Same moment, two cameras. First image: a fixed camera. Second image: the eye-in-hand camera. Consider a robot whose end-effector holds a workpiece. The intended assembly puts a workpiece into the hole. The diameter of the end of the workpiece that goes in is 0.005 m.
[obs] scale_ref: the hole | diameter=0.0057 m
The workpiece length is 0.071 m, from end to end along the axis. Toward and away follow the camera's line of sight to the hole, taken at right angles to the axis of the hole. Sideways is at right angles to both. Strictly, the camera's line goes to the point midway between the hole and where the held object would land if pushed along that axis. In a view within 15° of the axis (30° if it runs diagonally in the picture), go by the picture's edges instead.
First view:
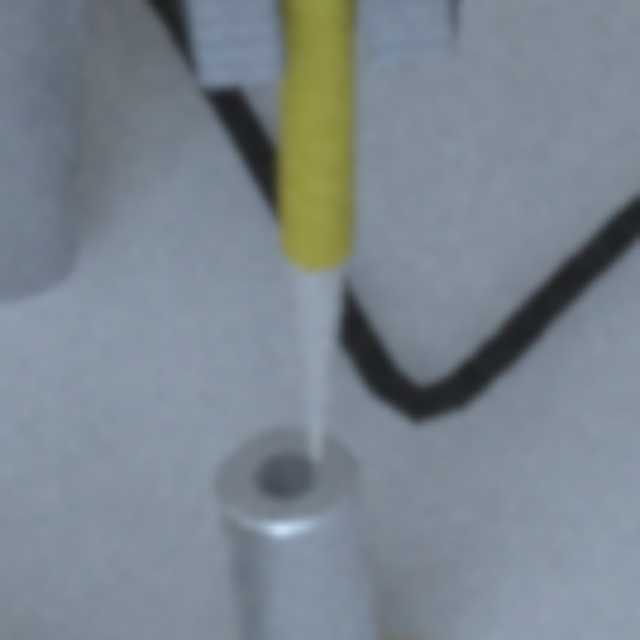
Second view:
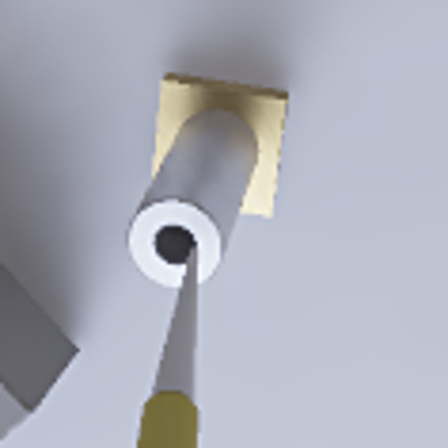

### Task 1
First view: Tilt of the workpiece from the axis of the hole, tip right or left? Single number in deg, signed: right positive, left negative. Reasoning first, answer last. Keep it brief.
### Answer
Tip at (316, 455)
50 mm back along its center line: (317, 97)
If it were straight, that would be at (261, 35)
The difference has a component of 47.1 px right
At about 12.45 px/mm, that's 47.1 / 12.45 = 3.8 mm
Its back end leans asin(3.8 / 50) = 4° that way, so its tip points left
So: -4

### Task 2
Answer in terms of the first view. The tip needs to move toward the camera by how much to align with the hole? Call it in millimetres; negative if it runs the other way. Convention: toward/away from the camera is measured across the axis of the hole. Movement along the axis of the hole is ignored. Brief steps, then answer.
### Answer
The first view: tip at (316, 455), hole at (286, 475)
The second view: tip at (194, 250), hole at (175, 244)
Let g be the gap along the axis, d the offset away from the first view's camera, and s the offset to the right in the first view
s ≈ 2.9 mm
In the first view it looks 1.4 mm out along the axis: 0.69 g + 0.73 d = 1.4
In the second view it looks -0.4 mm out along the axis: 0.46 g - 0.79 d - 0.4 s = -0.4
Solving: g = 1.9 mm, d = 0.1 mm
So: 0.1

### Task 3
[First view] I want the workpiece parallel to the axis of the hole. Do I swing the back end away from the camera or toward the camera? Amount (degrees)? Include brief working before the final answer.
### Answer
Tip at (316, 455)
50 mm back along its center line: (317, 97)
If it were straight, that would be at (261, 35)
The difference has a component of 62.1 px toward the camera
At about 8.44 px/mm, that's 62.1 / 8.44 = 7.4 mm
Its back end leans asin(7.4 / 50) = 9° that way, so its tip points away from the camera
So: away, 9°

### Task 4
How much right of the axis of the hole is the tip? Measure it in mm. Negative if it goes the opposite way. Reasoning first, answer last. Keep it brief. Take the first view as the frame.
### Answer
Tip at (316, 455), hole at (286, 475)
Gap along the axis ≈ 1.9 mm
Pushed straight in, it lands at (318, 470)
Its miss has a component of 33.0 px right
Scale that way ≈ 11.56 px/mm
Offset = 33.0 / 11.56 = 2.9 mm
So: 2.9
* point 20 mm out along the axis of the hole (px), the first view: (264, 315)
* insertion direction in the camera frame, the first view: [0.01, 0.71, 0.71]
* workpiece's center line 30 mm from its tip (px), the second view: (171, 410)
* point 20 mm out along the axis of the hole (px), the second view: (141, 321)
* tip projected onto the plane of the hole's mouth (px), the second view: (197, 243)
